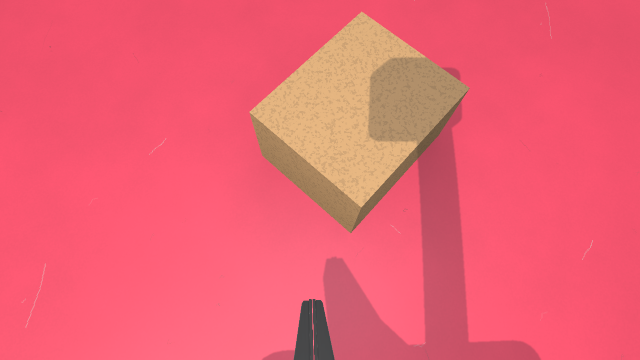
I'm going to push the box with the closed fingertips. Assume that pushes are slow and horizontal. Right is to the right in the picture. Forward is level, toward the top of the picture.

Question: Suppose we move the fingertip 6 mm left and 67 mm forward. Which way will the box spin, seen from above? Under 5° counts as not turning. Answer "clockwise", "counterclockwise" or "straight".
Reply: clockwise

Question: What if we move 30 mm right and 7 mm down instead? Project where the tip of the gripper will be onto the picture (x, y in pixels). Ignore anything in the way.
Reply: [404, 307]

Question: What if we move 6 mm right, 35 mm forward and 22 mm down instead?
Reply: [328, 215]
